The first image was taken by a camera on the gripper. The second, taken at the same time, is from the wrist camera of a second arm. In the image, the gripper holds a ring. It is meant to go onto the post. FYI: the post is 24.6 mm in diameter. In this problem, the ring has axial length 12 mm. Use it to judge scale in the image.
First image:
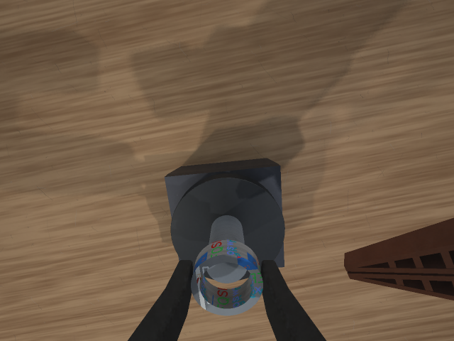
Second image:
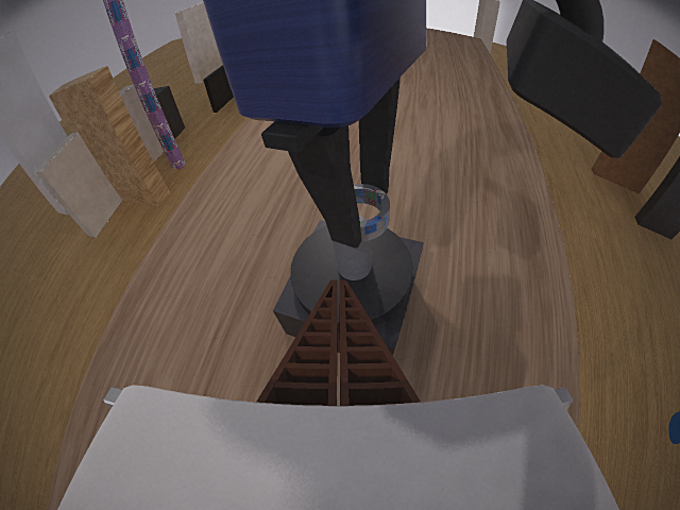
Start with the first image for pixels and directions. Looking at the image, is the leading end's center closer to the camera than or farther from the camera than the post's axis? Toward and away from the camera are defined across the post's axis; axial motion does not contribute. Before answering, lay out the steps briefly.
The first image: leading end at [227, 268], post at [226, 265]
The second image: leading end at [360, 218], post at [350, 228]
Let g be the gap along the axis, d the offset away from the first image's camera, and s the offset to the right in the first image
s ≈ 0.1 mm
In the first image it looks 1.3 mm out along the axis: 0.62 g + 0.79 d = 1.3
In the second image it looks 6.5 mm across the axis (right is positive): -0.86 d - 0.5 s = 6.5
Solving: g = 11.8 mm, d = -7.6 mm
=> closer
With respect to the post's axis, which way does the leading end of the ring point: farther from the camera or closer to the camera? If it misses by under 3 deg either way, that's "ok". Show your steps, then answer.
Leading end at [227, 268]
10 mm back along its center line: [227, 282]
If it were straight, that would be at [226, 282]
The difference has a component of 0.0 px closer to the camera
At about 1.78 px/mm, that's 0.0 / 1.78 = 0.0 mm
Its rear end leans asin(0.0 / 10) = 0° that way
=> ok
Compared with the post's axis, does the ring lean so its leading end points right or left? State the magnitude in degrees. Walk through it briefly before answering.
Leading end at [227, 268]
10 mm back along its center line: [227, 282]
If it were straight, that would be at [226, 282]
The difference has a component of 0.0 px right
At about 2.09 px/mm, that's 0.0 / 2.09 = 0.0 mm
Its rear end leans asin(0.0 / 10) = 0° that way
=> 0 deg
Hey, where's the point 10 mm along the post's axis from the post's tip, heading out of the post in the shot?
[226, 278]
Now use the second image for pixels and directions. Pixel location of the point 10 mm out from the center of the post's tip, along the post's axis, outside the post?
[348, 217]
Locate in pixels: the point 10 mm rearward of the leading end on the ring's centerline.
[359, 206]
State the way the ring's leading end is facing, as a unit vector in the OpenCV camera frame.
[0.11, 0.57, 0.81]
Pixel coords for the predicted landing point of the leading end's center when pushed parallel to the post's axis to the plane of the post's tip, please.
[361, 232]
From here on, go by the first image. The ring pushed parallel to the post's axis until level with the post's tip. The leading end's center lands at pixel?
[227, 254]
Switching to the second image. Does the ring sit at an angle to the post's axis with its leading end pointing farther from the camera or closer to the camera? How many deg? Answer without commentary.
0 deg
